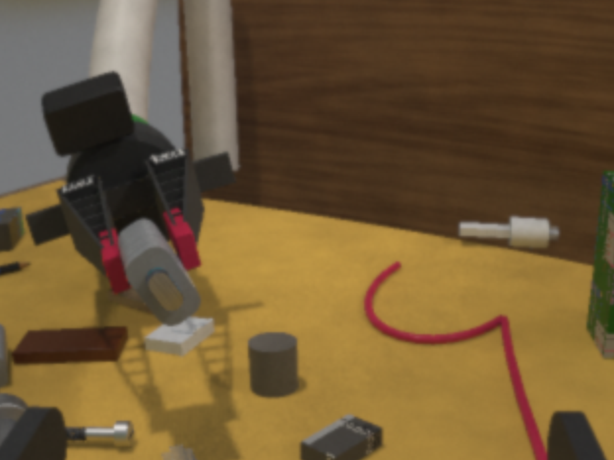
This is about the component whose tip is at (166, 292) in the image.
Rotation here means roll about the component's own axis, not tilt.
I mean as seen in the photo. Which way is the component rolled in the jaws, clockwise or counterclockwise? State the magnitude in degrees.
counterclockwise, 19°
